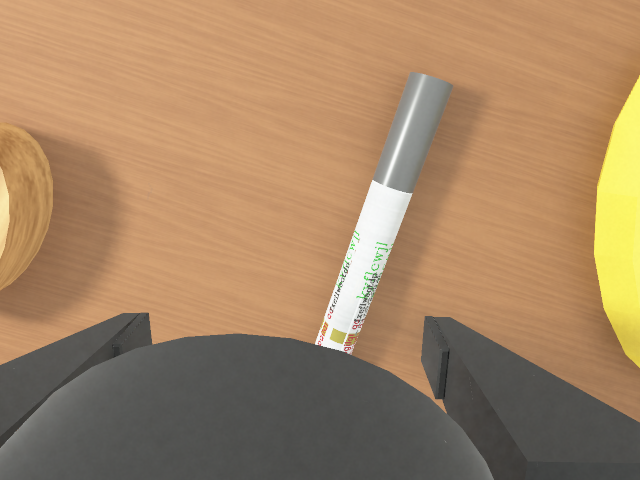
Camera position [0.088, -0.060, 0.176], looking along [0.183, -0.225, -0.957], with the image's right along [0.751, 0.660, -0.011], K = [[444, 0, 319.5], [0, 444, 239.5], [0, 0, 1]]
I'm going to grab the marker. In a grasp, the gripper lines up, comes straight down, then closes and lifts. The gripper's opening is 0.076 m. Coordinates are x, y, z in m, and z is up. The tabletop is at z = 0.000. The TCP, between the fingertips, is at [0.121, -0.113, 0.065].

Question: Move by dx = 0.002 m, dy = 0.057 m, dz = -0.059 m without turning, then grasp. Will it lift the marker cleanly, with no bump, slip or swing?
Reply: Yes.

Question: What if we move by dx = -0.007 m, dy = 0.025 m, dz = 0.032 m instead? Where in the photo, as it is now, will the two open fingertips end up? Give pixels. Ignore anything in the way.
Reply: [132, 307] and [522, 312]

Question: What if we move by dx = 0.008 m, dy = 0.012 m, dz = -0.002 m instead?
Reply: [199, 320] and [469, 324]

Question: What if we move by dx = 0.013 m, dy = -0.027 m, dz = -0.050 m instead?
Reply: [185, 336] and [372, 339]
